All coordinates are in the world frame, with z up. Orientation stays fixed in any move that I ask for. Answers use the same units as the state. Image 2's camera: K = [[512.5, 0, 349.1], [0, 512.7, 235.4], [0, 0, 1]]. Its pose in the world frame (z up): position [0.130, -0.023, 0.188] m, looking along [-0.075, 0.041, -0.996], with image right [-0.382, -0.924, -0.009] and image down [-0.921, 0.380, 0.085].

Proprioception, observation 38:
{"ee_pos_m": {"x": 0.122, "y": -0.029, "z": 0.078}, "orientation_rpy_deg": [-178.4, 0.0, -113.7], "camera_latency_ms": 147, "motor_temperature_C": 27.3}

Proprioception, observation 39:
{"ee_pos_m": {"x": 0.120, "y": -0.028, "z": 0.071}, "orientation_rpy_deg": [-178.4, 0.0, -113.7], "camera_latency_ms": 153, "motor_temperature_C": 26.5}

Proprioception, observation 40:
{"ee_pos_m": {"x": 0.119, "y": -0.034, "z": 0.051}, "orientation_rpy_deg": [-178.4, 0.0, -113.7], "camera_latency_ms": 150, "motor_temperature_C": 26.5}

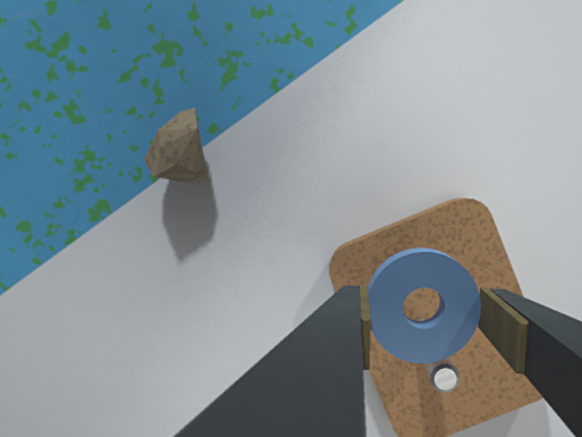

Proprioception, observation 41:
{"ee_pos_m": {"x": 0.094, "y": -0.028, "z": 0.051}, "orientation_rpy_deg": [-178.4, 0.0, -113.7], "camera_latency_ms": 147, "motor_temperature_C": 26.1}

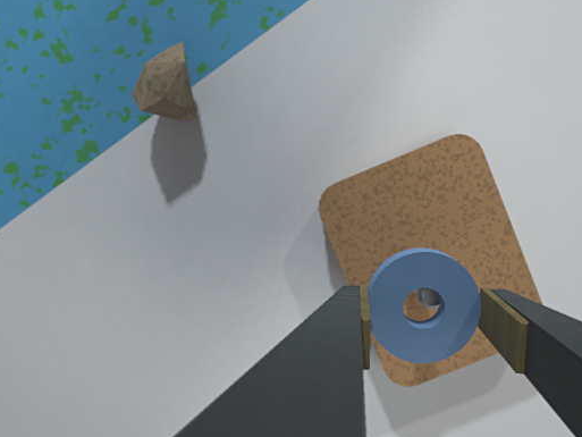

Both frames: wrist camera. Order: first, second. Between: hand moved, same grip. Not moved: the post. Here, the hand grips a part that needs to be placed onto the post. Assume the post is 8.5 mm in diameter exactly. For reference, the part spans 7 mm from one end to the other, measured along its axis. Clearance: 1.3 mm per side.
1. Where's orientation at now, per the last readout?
[-178.4, 0.0, -113.7]

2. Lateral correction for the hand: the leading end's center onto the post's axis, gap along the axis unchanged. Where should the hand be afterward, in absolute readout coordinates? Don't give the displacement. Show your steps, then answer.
Now at {"x": 0.094, "y": -0.028, "z": 0.051}
Move by {"x": 0.000, "y": -0.004, "z": 0.000}
x: 0.094 + 0.000 = 0.094
y: -0.028 - 0.004 = -0.032
z: 0.051 + 0.000 = 0.051
So: {"x": 0.094, "y": -0.032, "z": 0.051}
